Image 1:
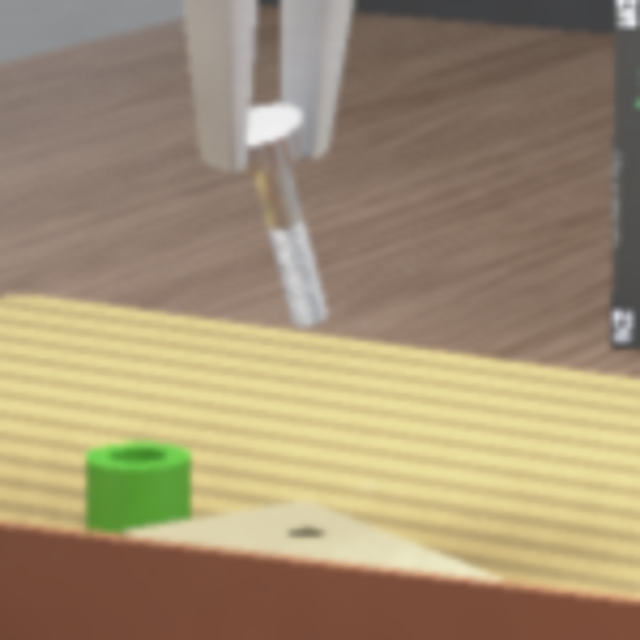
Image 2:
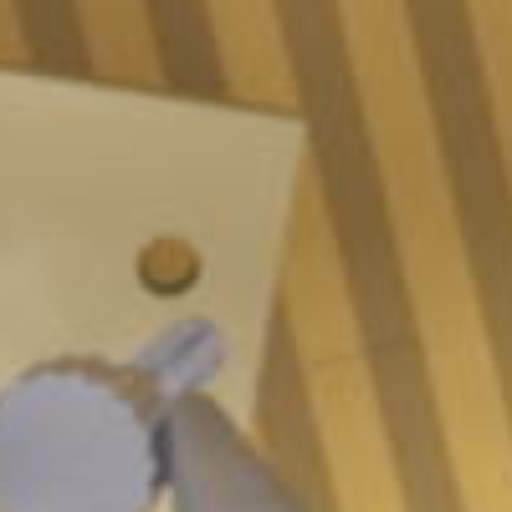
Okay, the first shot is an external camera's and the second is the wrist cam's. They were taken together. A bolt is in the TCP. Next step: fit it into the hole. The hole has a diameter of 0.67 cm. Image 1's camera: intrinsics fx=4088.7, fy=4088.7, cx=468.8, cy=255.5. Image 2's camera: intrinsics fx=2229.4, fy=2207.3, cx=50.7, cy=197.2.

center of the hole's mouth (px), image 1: (305, 533)
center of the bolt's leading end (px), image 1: (310, 318)
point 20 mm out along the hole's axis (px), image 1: (305, 416)
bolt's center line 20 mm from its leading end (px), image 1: (282, 211)
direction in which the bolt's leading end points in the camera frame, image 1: [0.21, 0.87, 0.44]
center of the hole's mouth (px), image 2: (168, 266)
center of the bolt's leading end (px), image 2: (196, 347)
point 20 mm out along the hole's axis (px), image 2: (177, 305)
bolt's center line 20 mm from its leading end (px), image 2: (128, 406)
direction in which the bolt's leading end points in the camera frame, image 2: [0.34, -0.18, 0.92]
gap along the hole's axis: 36.5 mm
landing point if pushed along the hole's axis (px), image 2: (176, 269)
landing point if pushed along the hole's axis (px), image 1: (311, 532)

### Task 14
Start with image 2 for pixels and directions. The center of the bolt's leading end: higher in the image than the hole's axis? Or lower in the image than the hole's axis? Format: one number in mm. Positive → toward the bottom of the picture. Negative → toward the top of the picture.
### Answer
0.3

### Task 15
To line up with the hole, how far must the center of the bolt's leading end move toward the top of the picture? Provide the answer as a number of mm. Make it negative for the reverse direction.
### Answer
0.3

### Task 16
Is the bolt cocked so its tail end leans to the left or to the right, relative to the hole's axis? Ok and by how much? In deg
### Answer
19° left

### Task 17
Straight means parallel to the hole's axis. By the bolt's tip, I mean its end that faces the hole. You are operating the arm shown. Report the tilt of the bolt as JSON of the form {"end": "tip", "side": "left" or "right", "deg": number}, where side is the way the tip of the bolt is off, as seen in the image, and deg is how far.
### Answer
{"end": "tip", "side": "right", "deg": 19}

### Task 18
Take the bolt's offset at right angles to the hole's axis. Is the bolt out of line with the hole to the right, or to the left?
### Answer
right

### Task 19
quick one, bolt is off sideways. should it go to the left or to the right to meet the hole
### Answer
to the left

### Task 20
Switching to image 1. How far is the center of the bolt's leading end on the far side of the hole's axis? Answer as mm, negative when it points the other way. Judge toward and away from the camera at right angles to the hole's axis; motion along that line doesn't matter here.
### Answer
0.4

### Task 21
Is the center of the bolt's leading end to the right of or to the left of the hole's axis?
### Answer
right
